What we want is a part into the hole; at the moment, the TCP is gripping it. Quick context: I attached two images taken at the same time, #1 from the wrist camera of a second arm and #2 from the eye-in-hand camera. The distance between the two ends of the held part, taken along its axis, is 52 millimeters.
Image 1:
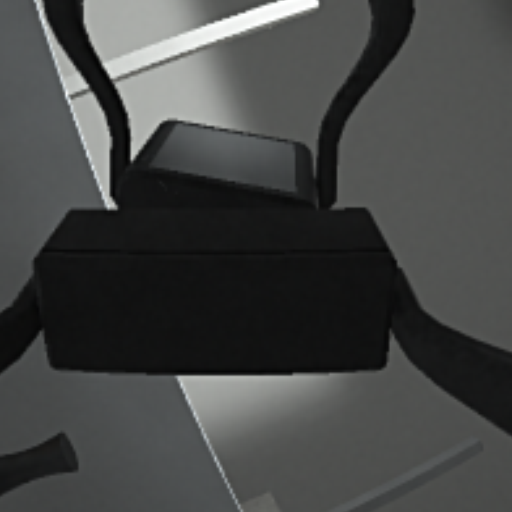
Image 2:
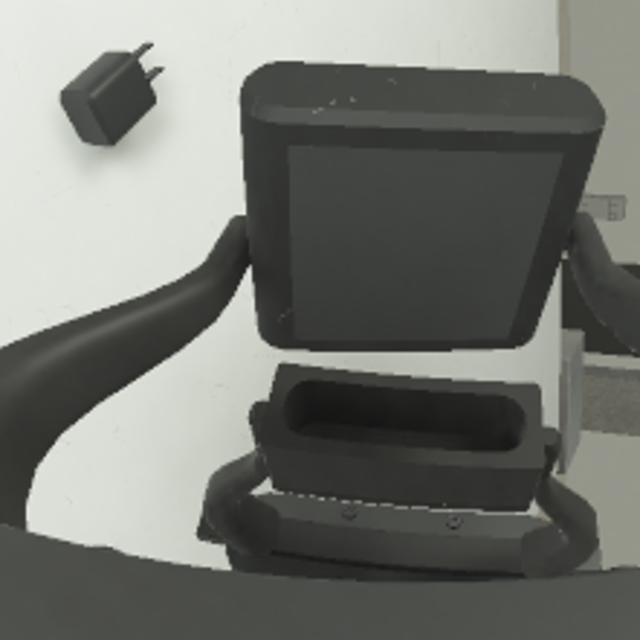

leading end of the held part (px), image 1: [215, 213]
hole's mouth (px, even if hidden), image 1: [218, 263]
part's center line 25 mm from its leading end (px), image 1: [225, 179]
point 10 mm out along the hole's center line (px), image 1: [219, 243]
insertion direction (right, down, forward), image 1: [0.04, 0.25, -0.97]
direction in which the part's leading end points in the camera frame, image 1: [-0.03, 0.29, -0.96]
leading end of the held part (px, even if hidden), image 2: [397, 325]
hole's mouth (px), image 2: [404, 417]
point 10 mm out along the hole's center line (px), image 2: [404, 391]
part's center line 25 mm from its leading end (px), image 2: [410, 231]
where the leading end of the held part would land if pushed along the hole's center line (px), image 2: [397, 412]
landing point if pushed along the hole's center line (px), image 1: [210, 267]

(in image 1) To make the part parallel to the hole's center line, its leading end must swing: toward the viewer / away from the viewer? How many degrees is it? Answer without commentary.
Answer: toward, 3°

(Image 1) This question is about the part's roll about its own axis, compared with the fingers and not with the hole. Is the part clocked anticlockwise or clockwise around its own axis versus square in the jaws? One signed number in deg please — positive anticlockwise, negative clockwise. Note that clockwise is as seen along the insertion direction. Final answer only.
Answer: +6

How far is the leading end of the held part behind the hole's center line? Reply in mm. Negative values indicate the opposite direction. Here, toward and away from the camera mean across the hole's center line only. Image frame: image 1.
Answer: +1.1

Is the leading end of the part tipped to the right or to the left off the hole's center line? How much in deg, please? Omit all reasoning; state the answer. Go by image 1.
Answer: left, 4°

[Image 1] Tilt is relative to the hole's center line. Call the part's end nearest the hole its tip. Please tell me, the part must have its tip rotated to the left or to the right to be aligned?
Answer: To the right.

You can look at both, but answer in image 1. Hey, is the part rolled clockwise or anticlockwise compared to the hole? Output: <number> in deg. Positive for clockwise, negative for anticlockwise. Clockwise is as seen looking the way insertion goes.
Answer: -10

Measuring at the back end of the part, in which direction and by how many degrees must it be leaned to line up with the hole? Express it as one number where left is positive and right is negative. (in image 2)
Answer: +4°

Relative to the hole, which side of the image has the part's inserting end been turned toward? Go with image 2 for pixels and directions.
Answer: Left
